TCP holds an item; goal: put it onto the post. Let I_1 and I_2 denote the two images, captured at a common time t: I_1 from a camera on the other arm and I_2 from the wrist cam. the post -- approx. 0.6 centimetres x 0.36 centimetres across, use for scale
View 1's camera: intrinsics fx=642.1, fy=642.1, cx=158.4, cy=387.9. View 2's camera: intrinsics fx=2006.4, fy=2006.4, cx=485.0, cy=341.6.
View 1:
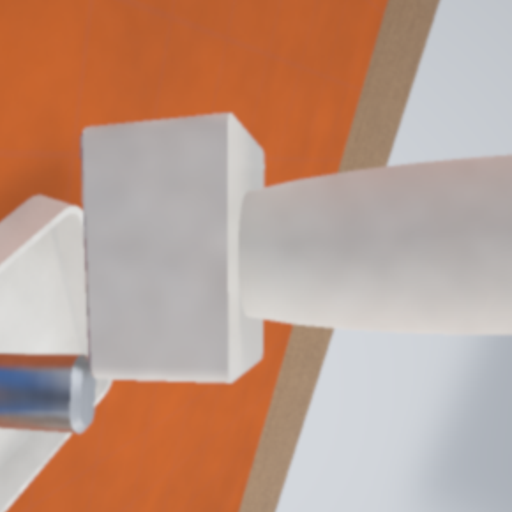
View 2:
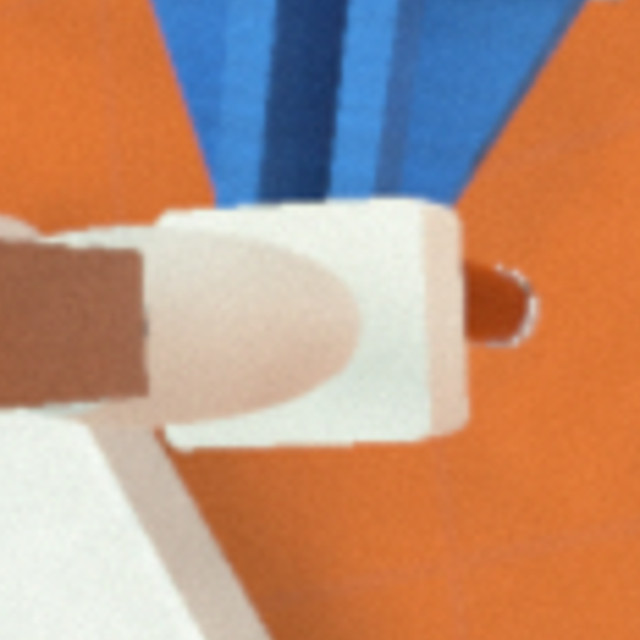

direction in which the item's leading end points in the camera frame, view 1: [-0.95, -0.03, 0.31]
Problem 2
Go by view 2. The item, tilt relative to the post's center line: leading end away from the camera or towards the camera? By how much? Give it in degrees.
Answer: 0°
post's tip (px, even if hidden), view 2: [200, 244]
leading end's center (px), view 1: [121, 259]
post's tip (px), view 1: [88, 394]
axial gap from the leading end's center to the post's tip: 1 mm
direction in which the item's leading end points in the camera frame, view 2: [0.23, -0.01, 0.97]
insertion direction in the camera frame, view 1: [-0.94, -0.03, 0.35]
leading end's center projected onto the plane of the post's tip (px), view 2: [341, 324]
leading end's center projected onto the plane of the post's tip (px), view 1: [116, 259]
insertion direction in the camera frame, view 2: [0.22, 0.03, 0.97]
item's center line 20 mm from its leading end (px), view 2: [238, 325]
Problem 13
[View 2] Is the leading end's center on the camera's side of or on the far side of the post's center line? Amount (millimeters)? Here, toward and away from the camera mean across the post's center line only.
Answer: 11 mm to the camera's side
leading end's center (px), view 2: [339, 324]
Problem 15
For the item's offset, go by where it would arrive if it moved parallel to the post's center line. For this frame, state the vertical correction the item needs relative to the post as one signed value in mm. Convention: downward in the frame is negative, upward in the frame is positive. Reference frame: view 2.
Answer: +4 mm
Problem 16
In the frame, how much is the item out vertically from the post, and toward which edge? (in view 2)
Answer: 4 mm, toward the bottom edge
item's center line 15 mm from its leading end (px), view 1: [309, 253]
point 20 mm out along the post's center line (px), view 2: [82, 218]
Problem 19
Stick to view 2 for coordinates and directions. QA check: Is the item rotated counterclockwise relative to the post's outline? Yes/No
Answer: Yes
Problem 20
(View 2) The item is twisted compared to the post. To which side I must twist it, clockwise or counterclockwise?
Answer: Clockwise
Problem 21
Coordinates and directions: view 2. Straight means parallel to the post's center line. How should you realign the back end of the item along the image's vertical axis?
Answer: Tilt it up
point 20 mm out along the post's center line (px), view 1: [364, 404]
